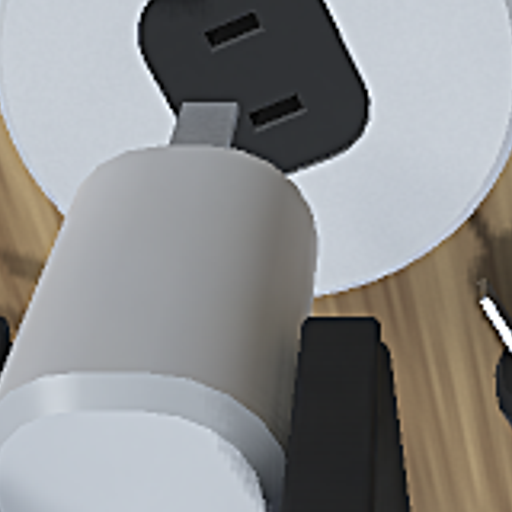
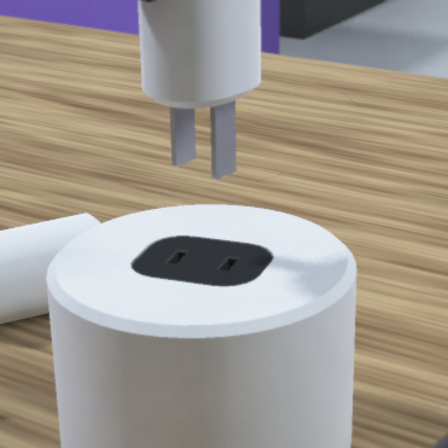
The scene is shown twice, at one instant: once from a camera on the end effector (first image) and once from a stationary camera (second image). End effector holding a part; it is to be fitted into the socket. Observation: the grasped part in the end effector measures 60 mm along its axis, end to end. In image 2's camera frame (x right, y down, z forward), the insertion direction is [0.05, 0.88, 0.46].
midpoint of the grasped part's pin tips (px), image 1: x=214, y=156
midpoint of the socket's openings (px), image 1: x=254, y=72
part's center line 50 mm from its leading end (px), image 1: x=145, y=423
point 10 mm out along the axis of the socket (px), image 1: x=246, y=105
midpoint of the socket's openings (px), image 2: x=202, y=259
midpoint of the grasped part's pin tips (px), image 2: x=203, y=169
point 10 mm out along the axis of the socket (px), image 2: x=201, y=219
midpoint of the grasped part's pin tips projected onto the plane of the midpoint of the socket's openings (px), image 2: x=206, y=254
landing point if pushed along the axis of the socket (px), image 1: x=234, y=81
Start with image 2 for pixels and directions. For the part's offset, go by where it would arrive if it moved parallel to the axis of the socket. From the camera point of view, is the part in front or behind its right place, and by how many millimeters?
Behind, 2.8 mm
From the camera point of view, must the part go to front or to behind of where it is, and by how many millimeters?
To front, 2.8 mm
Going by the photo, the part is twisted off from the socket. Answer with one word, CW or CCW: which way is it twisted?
CW
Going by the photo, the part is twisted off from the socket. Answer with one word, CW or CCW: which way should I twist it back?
CCW
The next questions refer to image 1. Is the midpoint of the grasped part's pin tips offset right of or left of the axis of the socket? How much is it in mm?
left, 2.2 mm
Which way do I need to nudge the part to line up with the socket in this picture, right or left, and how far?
Right, 2.2 mm
